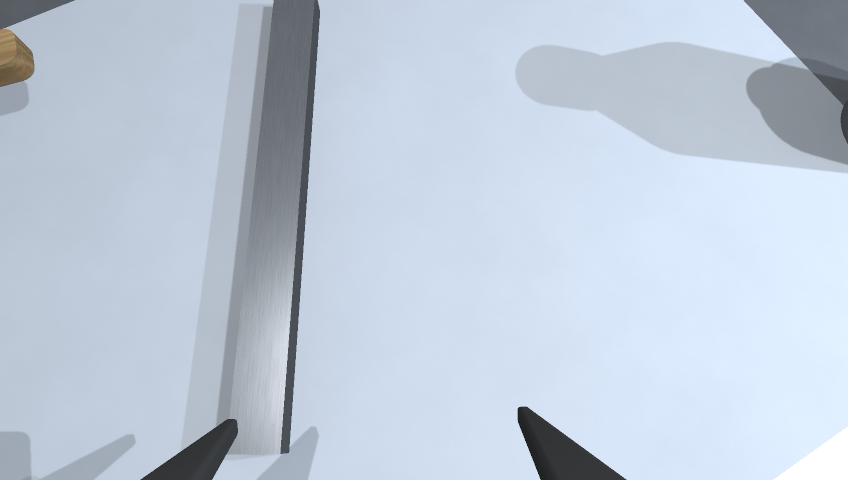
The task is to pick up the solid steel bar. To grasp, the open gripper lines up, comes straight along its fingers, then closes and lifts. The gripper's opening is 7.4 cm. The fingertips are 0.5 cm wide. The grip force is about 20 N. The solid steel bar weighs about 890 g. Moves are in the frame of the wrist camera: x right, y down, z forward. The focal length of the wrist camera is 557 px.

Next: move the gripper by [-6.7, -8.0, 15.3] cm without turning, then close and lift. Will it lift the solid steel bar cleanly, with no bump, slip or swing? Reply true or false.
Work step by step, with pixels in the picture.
Open fingertips: [207, 182] and [345, 177]
Their height above the table: 0.9 cm
Way in: clear.
The fingers overlap it by 1.2 cm from their tips.
Width at the pads: 2.3 cm
Once gripped, the pads press on it head-on.
Weight: about 890 g
Center of mass: [281, 193]
The pads can hold that.
Answer: true

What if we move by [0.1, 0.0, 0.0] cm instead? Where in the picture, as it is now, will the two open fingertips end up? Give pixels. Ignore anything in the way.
[242, 426] and [522, 414]

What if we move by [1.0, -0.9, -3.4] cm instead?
[233, 438] and [594, 423]

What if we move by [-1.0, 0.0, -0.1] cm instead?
[196, 427] and [479, 415]

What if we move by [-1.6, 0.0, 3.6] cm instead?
[224, 389] and [449, 380]
